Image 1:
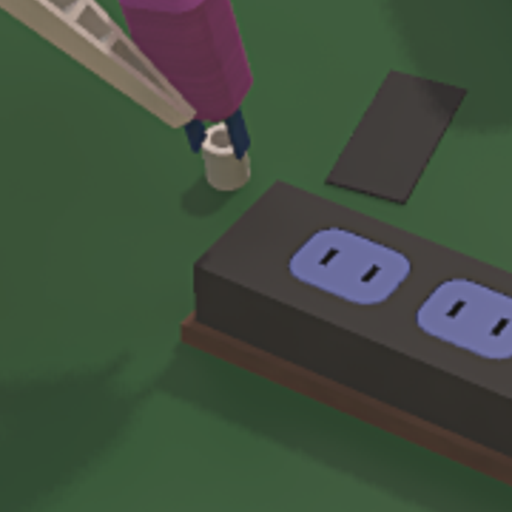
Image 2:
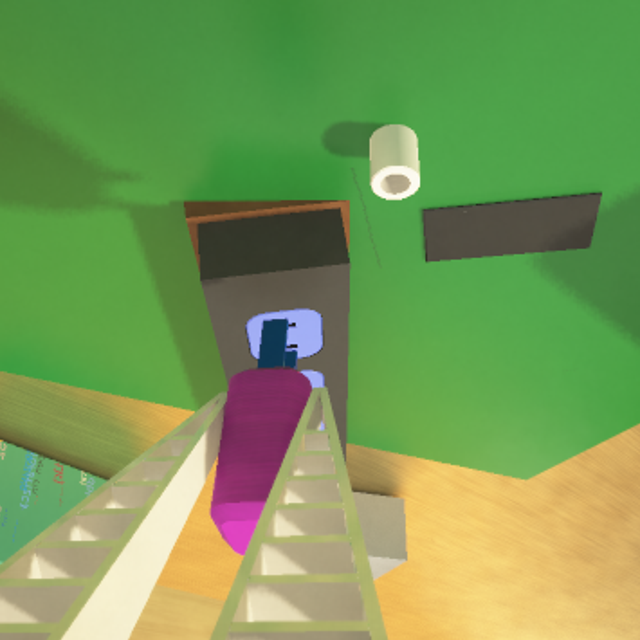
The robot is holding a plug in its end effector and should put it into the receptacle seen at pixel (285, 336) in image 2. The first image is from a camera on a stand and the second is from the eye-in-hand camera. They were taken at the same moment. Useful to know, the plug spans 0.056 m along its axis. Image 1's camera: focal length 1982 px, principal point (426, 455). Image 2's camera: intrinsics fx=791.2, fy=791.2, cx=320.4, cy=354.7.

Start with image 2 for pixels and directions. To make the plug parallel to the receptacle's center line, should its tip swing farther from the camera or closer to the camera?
Closer
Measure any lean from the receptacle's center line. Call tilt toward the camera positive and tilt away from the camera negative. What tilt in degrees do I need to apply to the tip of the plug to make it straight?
+8°
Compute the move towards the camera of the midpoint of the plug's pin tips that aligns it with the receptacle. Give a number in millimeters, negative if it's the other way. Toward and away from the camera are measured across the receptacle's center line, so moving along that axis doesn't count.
-38
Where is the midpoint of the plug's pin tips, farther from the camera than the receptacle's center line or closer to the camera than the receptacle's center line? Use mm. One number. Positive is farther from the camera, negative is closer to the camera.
-38
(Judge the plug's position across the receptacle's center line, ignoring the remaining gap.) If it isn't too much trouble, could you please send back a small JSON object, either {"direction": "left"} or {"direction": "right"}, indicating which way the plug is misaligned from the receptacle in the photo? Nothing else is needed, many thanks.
{"direction": "left"}
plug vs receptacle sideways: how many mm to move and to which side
1 mm, right
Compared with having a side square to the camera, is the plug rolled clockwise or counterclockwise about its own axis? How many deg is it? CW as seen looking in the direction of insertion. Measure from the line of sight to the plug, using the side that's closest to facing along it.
Counterclockwise, 15°
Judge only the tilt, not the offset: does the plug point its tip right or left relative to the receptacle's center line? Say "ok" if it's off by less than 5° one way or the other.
Right
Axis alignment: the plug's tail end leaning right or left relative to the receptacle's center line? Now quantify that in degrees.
Left, 10°
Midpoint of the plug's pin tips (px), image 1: (222, 149)
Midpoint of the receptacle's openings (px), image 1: (349, 265)
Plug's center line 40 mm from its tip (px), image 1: (183, 27)
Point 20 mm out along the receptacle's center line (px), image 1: (351, 205)
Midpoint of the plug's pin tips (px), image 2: (280, 336)
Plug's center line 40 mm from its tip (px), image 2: (266, 472)
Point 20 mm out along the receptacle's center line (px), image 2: (292, 393)
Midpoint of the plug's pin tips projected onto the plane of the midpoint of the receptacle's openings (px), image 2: (272, 264)
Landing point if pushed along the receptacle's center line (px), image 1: (224, 217)
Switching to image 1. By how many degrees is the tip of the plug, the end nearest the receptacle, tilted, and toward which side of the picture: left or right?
12° to the right
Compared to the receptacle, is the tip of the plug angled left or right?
Right.
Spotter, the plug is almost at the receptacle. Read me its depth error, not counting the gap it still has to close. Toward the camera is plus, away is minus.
-19 mm
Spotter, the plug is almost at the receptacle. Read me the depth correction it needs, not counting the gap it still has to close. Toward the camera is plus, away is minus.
+19 mm
